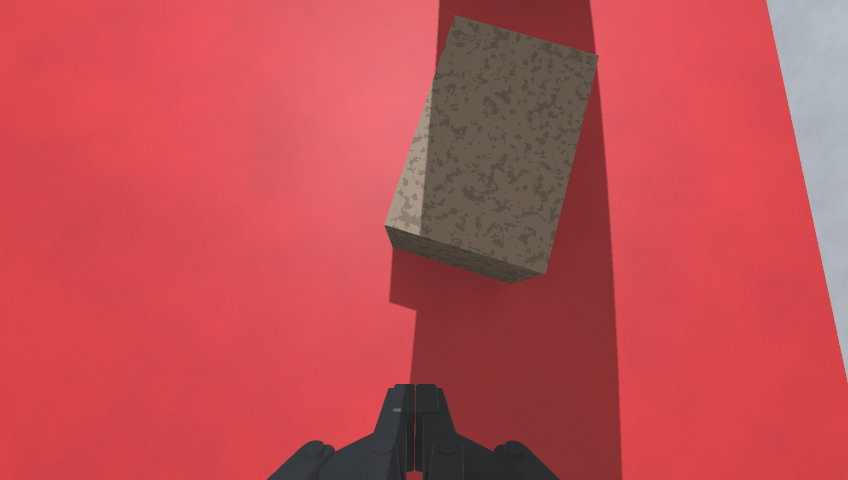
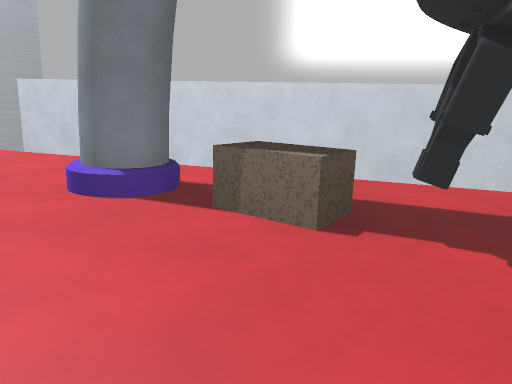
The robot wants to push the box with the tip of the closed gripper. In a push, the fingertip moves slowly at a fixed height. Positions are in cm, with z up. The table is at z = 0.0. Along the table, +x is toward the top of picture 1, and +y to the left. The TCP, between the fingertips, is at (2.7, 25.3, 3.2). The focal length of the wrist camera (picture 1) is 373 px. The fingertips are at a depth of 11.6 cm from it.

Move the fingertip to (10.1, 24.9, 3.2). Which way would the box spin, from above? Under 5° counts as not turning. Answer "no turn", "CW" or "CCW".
CW

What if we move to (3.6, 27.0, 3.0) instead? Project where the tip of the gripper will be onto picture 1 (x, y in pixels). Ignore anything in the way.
(363, 378)

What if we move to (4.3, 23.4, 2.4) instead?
(470, 353)

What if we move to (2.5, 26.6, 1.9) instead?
(378, 408)
